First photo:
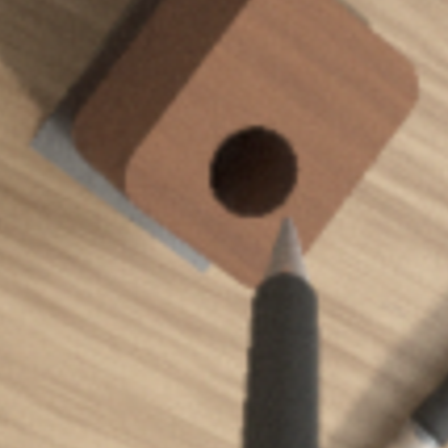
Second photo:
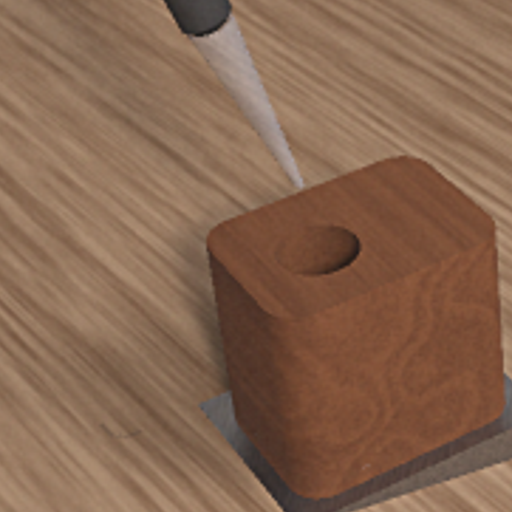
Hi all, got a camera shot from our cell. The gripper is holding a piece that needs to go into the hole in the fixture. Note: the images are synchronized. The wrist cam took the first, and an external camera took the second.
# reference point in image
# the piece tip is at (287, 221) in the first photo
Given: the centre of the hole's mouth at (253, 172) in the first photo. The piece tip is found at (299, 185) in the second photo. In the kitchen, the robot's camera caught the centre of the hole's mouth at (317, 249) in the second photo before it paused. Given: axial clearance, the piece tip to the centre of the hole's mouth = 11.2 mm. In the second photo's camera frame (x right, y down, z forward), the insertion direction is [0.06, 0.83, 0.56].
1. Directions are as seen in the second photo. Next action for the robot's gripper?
Swing the piece's rear end 19° right and 3° closer to the camera, pivoting on its leading end. Shift the piece 2.8 mm farther from the camera. Then push it straight in.
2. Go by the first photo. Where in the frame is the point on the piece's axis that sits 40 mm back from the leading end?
(282, 377)
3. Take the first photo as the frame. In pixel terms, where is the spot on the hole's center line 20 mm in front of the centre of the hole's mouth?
(313, 211)
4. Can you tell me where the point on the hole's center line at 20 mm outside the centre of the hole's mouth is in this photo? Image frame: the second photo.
(300, 106)
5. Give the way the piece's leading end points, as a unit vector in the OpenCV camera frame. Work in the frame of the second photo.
[0.38, 0.77, 0.51]
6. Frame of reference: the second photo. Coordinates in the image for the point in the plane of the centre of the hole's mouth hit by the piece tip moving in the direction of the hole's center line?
(309, 264)
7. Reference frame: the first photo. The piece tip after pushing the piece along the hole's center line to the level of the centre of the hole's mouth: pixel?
(255, 199)
